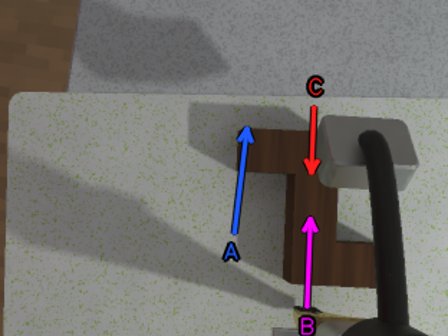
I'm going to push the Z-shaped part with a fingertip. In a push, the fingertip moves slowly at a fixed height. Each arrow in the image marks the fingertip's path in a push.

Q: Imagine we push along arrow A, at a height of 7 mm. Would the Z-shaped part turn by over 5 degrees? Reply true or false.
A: true
